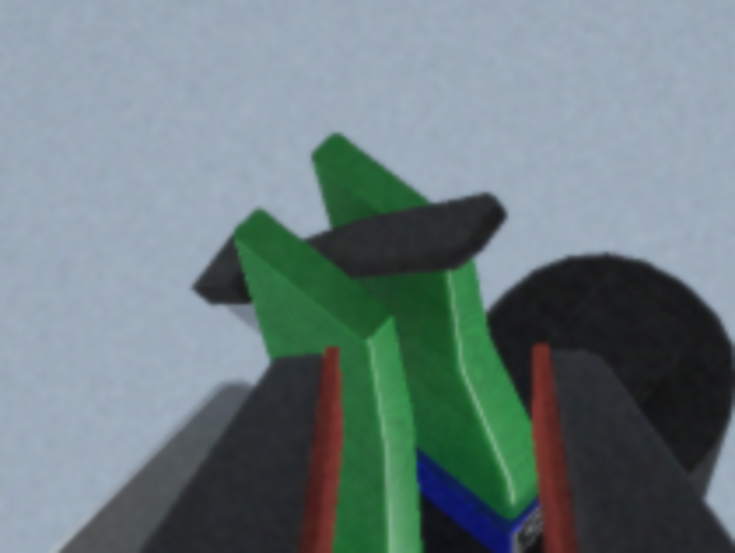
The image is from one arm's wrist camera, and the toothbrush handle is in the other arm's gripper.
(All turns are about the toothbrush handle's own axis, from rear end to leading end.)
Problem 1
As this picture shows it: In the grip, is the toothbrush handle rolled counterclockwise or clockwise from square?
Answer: Counterclockwise
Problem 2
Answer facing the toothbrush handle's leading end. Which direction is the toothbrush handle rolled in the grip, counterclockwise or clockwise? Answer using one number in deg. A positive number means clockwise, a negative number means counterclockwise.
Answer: -8
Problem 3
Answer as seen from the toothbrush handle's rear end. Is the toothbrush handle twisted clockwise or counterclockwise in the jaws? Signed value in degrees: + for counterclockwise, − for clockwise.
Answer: -8
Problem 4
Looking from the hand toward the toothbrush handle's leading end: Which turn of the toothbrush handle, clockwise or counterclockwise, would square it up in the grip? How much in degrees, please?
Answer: Counterclockwise, 8°
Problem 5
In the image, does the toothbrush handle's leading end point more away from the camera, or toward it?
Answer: Toward
